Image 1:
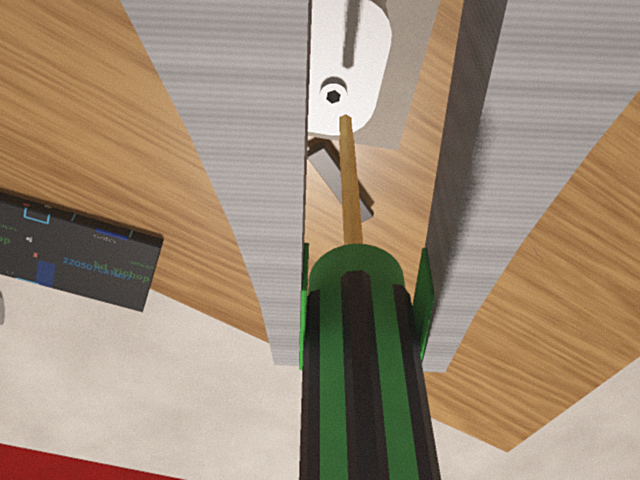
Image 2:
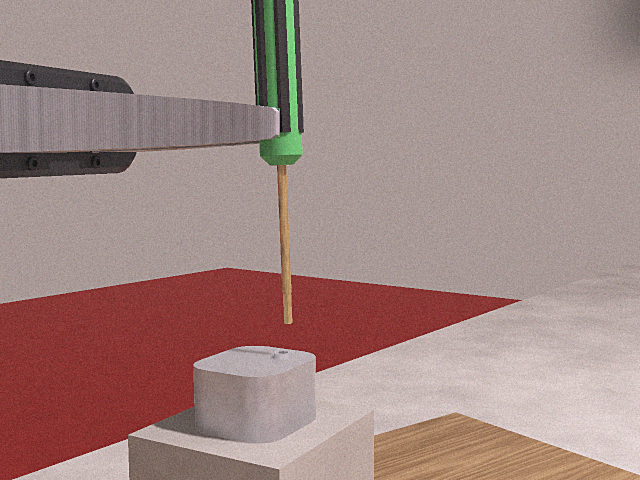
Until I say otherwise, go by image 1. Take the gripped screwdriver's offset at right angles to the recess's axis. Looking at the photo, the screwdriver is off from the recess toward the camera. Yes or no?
No
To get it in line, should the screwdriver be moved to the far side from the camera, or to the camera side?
To the camera side, 1.0 mm.
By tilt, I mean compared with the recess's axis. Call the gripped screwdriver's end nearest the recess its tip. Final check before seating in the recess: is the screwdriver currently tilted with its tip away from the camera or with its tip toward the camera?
It is tilted with its tip 2° away from the camera.
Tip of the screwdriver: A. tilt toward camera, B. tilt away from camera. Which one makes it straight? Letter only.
A
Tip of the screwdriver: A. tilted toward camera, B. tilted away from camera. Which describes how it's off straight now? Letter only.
B
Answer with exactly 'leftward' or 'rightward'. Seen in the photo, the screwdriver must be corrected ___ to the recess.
leftward
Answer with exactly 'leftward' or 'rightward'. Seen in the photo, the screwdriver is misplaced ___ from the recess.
rightward
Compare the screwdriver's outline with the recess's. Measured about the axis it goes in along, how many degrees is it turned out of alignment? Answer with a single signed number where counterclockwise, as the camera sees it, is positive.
+8 degrees
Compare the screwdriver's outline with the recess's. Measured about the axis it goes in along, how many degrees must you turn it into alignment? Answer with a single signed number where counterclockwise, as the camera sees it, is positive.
-8 degrees
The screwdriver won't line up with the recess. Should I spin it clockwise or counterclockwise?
Spin it 8° clockwise.
